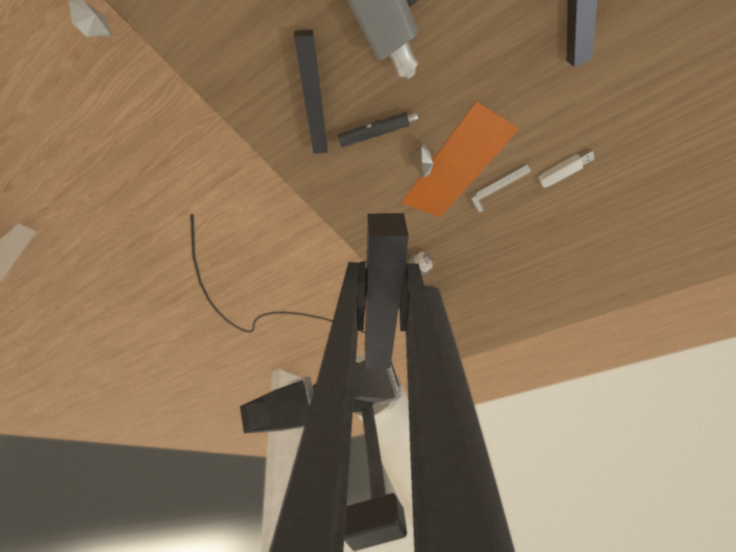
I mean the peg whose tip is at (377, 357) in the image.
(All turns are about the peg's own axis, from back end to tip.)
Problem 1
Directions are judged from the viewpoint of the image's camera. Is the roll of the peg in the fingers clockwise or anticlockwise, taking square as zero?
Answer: Anticlockwise

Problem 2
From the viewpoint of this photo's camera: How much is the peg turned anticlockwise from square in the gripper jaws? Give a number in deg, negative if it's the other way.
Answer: 5

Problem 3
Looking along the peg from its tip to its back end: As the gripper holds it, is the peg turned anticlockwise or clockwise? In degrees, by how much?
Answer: Clockwise, 5°

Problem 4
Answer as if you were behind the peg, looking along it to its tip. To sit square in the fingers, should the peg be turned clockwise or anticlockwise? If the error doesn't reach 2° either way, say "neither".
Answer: Clockwise
